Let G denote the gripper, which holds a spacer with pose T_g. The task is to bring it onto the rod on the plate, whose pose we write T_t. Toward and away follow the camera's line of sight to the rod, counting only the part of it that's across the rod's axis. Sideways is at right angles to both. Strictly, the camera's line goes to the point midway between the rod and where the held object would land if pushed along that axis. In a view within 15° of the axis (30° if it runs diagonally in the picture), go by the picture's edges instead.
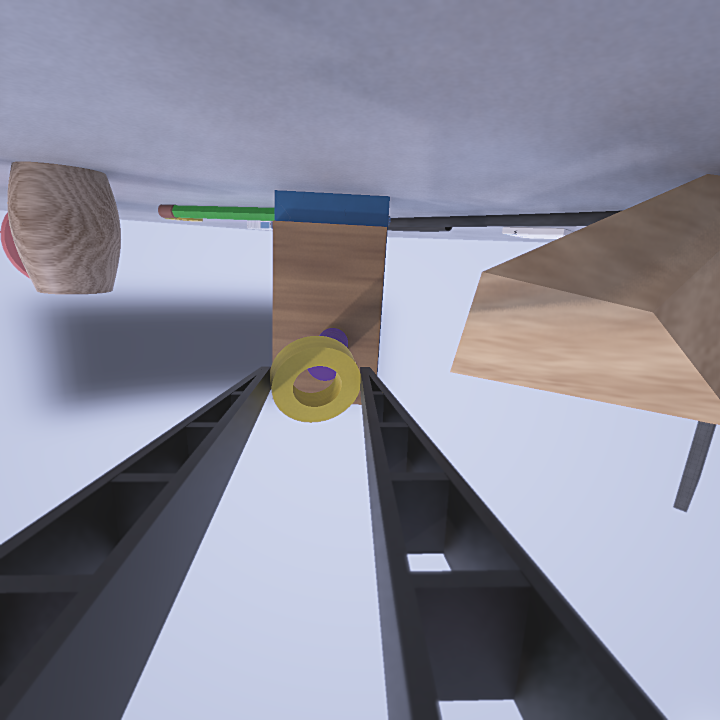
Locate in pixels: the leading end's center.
(313, 373)
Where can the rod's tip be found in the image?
(324, 363)
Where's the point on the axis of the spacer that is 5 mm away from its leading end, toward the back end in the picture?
(316, 382)
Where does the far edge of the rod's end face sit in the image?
(317, 379)
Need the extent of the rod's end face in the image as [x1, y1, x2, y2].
[306, 345, 342, 380]
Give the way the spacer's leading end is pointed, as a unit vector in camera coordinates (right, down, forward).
[-0.24, -0.51, 0.83]
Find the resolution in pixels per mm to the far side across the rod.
2.8
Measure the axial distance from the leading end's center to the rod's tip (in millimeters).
13
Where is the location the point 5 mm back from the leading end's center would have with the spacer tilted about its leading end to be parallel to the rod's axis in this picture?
(311, 378)
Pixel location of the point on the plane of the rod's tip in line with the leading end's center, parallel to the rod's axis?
(318, 362)
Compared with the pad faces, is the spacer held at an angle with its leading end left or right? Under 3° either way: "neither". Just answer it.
Left
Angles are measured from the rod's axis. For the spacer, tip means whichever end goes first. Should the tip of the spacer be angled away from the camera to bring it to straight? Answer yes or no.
yes
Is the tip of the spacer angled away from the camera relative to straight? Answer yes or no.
no
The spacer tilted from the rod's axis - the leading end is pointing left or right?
Left
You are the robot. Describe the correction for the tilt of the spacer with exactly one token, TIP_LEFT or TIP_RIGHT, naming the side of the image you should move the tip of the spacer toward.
TIP_RIGHT
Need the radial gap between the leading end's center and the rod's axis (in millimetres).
2
